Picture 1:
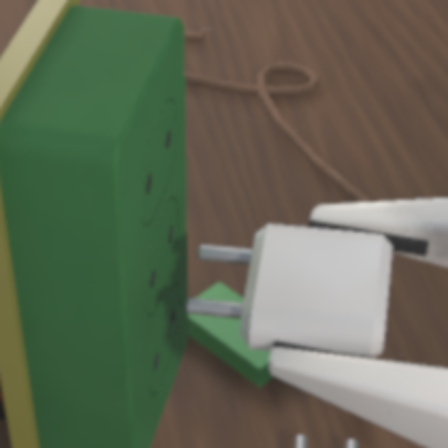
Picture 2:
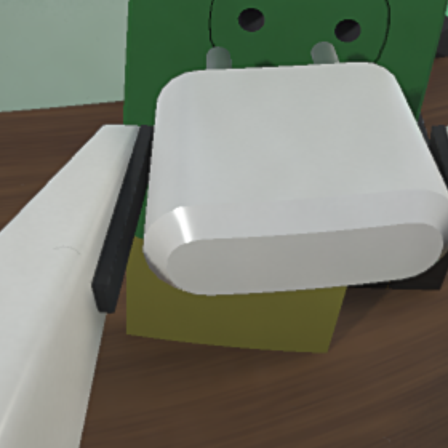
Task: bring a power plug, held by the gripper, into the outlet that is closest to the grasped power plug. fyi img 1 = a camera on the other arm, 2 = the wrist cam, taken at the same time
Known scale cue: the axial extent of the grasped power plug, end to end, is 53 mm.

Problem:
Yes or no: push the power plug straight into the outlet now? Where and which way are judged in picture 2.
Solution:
No. Swing the power plug's back end 5° left, pivoting on its tip. Roll it 8° clockwise, as seen from its back end. Move the power plug 6 mm right. Then push it straight in.
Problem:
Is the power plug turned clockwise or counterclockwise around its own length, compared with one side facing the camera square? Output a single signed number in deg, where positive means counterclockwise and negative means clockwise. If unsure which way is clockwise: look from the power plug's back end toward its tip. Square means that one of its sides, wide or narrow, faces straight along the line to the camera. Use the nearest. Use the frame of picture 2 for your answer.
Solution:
-8
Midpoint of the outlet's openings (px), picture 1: (162, 256)
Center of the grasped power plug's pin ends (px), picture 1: (193, 278)
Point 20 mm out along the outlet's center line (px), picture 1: (231, 267)
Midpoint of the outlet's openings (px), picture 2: (299, 25)
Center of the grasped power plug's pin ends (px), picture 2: (270, 53)
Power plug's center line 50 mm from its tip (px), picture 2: (304, 246)
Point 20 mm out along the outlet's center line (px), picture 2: (304, 78)
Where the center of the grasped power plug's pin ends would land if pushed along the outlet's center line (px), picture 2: (270, 27)
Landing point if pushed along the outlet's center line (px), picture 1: (156, 272)
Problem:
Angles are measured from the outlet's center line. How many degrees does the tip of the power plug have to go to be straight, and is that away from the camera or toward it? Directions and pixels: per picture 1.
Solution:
3°, away from the camera
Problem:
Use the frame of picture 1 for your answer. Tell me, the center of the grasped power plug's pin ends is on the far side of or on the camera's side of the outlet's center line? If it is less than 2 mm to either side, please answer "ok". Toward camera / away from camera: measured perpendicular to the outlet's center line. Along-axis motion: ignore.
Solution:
Camera's side
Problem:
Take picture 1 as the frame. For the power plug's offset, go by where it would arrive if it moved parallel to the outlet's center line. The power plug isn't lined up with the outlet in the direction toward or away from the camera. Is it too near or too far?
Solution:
Too near
